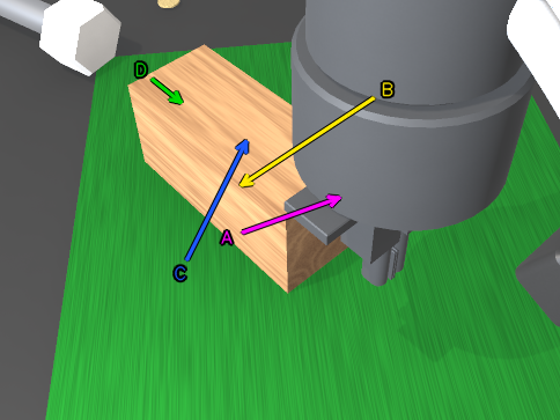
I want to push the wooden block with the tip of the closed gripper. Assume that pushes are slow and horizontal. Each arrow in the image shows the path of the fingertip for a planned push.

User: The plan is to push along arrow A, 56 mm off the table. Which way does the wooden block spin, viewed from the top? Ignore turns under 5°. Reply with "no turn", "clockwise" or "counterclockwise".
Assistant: counterclockwise
